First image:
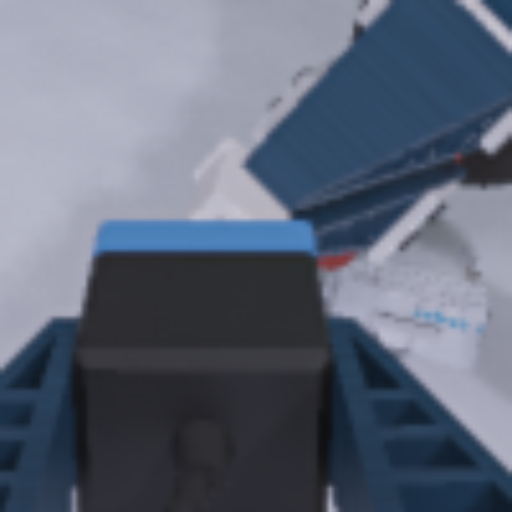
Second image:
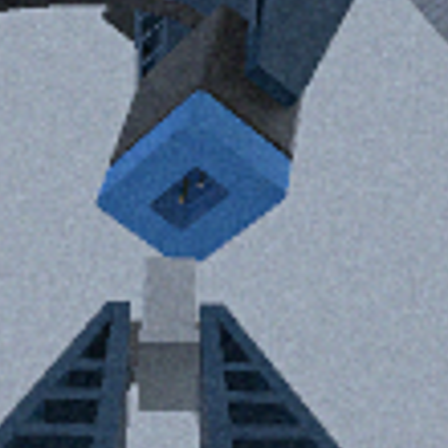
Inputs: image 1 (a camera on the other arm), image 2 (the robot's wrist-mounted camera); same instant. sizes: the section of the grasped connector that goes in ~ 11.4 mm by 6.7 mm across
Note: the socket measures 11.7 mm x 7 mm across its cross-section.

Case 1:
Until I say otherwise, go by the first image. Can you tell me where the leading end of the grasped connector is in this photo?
[234, 237]

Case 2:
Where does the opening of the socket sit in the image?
[205, 299]

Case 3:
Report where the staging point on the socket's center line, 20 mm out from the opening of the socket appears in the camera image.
[206, 232]

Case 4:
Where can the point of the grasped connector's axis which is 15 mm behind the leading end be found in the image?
[247, 183]

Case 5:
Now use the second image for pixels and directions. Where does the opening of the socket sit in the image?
[189, 199]

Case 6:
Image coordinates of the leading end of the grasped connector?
[169, 287]

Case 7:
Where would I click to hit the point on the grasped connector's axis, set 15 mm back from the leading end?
[168, 373]

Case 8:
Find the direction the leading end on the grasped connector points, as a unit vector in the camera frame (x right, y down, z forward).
[0.01, -0.62, 0.79]

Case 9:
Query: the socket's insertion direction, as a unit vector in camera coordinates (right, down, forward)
[0.19, -0.63, 0.76]

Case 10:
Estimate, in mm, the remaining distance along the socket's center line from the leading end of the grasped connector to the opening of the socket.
21.7 mm

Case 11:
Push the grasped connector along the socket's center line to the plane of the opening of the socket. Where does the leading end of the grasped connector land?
[197, 182]

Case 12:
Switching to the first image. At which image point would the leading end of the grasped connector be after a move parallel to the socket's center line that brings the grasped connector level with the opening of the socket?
[236, 310]

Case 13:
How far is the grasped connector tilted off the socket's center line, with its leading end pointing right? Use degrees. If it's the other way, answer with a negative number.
-7

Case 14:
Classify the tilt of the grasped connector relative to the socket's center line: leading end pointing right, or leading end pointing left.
left

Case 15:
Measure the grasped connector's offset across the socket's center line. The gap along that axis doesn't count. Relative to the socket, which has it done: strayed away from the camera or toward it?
away

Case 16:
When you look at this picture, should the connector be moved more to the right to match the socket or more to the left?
left

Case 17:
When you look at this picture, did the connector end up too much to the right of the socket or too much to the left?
right

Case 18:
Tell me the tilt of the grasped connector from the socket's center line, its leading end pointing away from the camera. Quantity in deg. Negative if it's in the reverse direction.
7

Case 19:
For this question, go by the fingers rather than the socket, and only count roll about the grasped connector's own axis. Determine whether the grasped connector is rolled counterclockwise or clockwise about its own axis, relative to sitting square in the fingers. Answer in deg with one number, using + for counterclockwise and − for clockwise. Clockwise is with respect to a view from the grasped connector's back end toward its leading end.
0

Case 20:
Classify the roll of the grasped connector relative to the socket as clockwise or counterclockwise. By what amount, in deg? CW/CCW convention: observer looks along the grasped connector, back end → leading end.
counterclockwise, 39°
